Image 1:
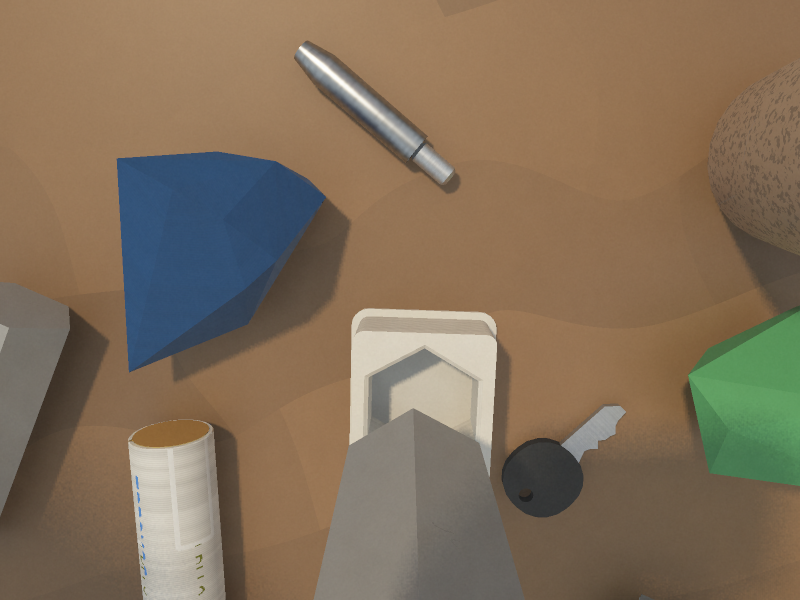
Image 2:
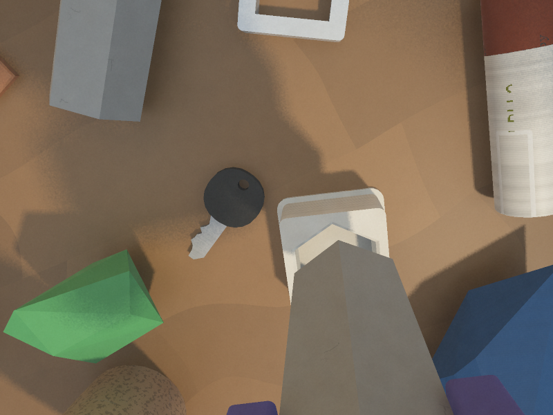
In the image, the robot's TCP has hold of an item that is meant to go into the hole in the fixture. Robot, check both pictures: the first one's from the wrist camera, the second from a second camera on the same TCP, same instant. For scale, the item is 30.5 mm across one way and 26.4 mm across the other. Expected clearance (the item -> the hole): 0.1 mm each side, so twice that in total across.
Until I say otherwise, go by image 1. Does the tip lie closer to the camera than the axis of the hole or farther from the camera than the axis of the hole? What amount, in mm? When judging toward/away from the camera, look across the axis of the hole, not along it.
Farther, 5.1 mm
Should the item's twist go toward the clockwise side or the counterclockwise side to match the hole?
clockwise
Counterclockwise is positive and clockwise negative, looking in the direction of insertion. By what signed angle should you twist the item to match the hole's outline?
-3°
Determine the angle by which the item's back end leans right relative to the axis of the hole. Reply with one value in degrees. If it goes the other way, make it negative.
1
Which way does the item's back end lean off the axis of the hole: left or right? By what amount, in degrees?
Right, 1°
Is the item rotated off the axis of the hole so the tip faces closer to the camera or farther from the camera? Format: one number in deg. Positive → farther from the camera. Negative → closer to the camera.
1
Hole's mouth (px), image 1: [422, 410]
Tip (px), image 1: [414, 479]
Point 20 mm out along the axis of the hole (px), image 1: [423, 442]
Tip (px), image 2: [347, 291]
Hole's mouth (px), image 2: [337, 268]
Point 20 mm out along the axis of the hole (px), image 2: [341, 297]
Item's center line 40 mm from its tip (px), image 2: [360, 392]
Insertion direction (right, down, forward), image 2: [0.07, -0.28, 0.96]
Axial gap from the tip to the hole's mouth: 27.0 mm
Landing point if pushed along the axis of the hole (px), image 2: [341, 253]
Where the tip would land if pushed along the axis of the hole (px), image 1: [414, 430]
